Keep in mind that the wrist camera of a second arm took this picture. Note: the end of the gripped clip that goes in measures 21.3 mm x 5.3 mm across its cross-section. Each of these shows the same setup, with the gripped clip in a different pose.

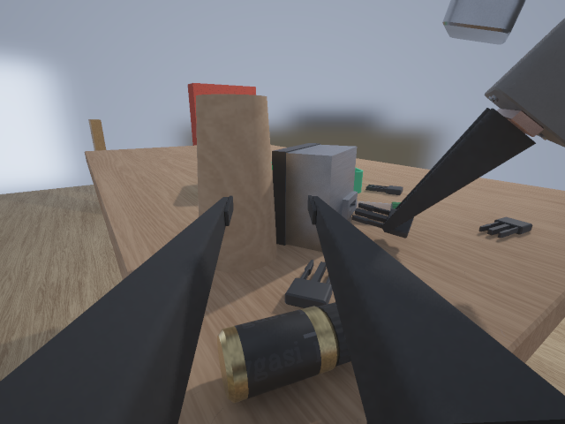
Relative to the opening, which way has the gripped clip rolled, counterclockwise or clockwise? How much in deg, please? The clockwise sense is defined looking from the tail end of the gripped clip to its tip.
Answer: Counterclockwise, 29 deg
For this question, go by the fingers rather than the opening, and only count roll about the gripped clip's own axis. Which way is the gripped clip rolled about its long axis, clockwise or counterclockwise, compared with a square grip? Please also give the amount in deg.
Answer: Counterclockwise, 27 deg
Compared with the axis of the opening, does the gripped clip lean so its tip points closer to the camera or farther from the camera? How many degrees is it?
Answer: Farther, 1 deg
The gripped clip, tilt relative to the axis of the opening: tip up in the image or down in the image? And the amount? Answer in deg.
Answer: Up, 7 deg
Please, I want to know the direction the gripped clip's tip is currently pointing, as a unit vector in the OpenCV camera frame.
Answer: [-0.86, -0.27, 0.44]

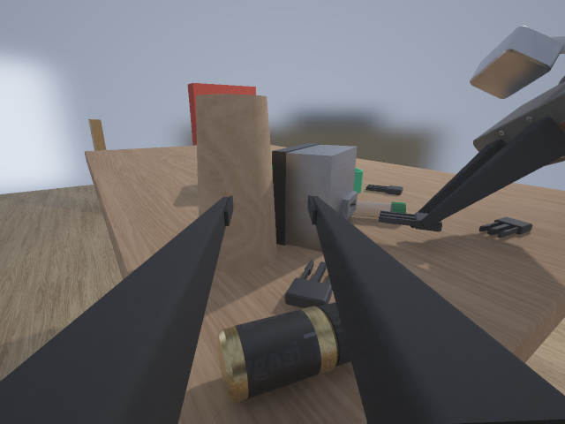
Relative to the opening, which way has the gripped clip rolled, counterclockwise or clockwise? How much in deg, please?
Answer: 0 deg
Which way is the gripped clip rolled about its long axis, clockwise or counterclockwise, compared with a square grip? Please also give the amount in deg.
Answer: Counterclockwise, 22 deg
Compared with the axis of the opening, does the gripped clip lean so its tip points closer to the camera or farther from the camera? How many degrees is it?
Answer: Closer, 5 deg
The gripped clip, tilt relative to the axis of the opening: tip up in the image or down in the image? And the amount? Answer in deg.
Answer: Down, 2 deg
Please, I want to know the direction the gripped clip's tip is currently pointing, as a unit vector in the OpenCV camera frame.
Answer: [-0.93, -0.12, 0.35]

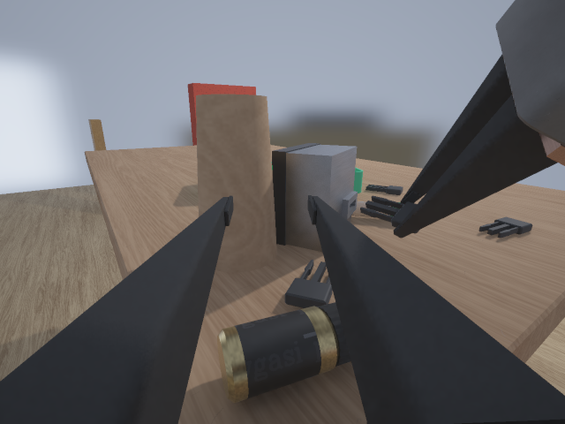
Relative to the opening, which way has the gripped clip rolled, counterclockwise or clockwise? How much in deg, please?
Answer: Counterclockwise, 26 deg
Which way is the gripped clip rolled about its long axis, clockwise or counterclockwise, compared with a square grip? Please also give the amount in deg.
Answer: Clockwise, 2 deg
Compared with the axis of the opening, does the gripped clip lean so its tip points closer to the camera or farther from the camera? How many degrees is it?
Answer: Farther, 20 deg
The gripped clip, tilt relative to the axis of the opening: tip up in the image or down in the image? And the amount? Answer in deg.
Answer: Up, 8 deg
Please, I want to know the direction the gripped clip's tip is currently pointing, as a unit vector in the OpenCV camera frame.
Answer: [-0.66, -0.27, 0.70]

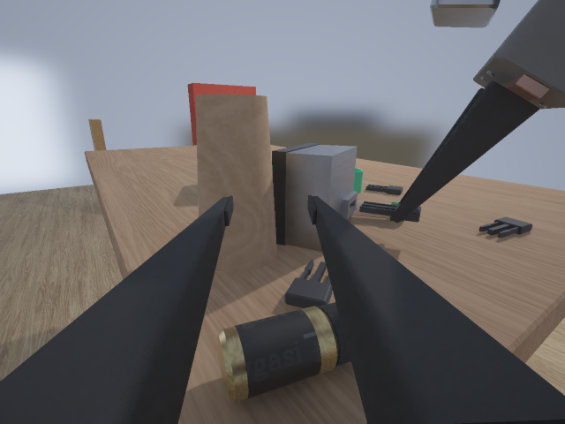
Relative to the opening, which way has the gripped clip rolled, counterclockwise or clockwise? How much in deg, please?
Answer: 0 deg
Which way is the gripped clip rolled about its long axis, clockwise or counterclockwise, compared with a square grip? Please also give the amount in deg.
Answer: 0 deg
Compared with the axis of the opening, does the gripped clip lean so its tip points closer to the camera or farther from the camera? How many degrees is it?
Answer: 0 deg
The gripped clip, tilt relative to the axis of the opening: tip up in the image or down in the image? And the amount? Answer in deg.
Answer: 0 deg
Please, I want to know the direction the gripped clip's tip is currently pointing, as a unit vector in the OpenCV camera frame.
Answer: [-0.89, -0.14, 0.43]

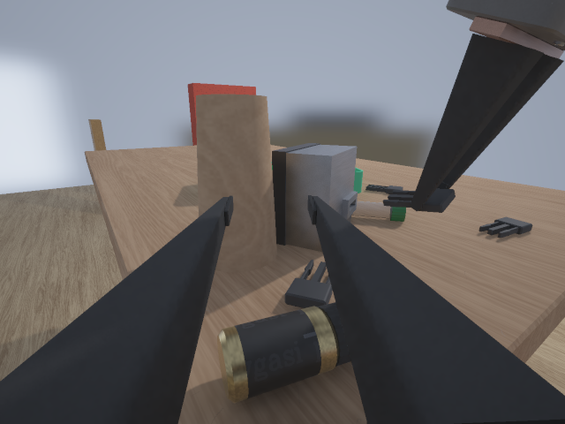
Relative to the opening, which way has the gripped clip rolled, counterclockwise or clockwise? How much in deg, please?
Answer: Counterclockwise, 17 deg
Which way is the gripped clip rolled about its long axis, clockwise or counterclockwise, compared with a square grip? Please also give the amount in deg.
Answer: Counterclockwise, 17 deg
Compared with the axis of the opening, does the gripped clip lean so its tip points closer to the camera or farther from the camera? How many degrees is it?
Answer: Farther, 25 deg
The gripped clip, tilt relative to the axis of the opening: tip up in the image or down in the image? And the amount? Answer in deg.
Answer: Down, 3 deg
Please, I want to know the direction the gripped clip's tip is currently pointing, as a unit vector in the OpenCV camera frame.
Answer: [-0.63, -0.08, 0.77]

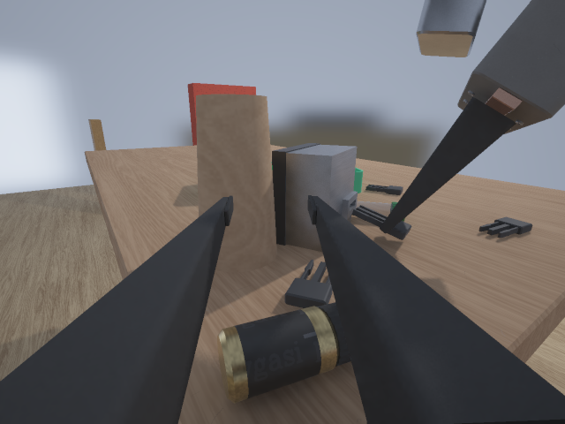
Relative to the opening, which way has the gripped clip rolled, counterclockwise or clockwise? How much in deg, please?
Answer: 0 deg
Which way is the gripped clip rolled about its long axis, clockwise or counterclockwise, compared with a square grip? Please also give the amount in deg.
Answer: Counterclockwise, 8 deg
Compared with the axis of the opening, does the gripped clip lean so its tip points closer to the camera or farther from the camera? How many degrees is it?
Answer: Farther, 3 deg
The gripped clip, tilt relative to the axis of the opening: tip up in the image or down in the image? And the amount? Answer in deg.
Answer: Up, 17 deg
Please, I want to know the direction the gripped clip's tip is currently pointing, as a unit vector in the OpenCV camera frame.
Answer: [-0.80, -0.42, 0.43]

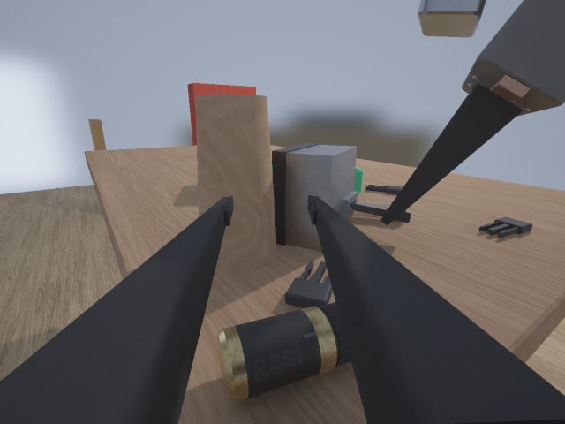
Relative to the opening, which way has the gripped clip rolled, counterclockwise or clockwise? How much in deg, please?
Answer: Clockwise, 21 deg
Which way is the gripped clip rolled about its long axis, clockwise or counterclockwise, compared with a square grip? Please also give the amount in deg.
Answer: Clockwise, 18 deg
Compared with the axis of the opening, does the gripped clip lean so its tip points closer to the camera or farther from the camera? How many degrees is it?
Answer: Closer, 1 deg
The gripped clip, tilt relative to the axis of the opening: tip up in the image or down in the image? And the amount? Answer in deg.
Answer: Up, 4 deg
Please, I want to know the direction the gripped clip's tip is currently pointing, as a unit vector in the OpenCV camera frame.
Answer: [-0.89, -0.21, 0.40]

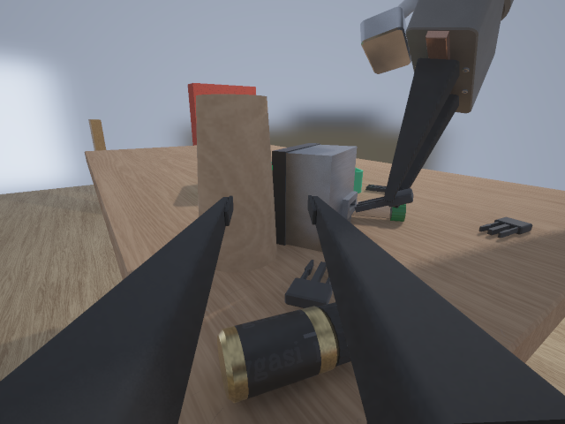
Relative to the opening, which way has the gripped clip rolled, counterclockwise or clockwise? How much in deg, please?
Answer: 0 deg
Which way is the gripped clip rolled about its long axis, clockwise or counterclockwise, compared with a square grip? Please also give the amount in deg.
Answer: Counterclockwise, 26 deg
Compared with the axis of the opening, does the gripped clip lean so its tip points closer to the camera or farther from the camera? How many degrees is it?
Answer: Farther, 3 deg
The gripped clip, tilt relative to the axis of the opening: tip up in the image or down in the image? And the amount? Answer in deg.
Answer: Down, 20 deg
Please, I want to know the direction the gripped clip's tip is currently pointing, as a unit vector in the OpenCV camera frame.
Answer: [-0.86, 0.21, 0.47]
